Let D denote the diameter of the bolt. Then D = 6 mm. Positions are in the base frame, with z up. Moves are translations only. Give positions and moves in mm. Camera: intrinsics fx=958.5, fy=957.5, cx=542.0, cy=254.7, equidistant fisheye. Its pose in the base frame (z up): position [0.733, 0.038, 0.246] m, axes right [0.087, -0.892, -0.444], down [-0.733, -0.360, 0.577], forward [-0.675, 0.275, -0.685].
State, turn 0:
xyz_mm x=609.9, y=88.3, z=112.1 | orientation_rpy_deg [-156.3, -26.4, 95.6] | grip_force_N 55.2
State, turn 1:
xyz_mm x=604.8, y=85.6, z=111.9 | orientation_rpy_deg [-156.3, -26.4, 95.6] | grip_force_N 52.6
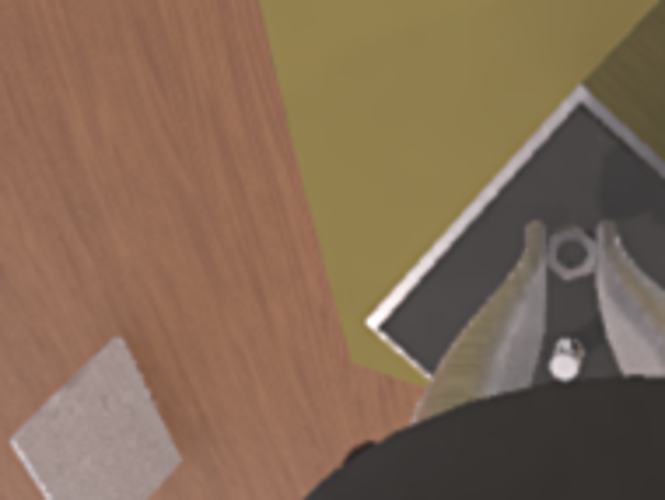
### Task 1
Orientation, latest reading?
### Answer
[-156.3, -26.4, 95.6]
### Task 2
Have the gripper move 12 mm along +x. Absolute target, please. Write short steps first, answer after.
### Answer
Now at x=604.8, y=85.6, z=111.9
Move by x=12.0, y=0.0, z=0.0
x: 604.8 + 12.0 = 616.8
y: 85.6 + 0.0 = 85.6
z: 111.9 + 0.0 = 111.9
Answer: x=616.8, y=85.6, z=111.9
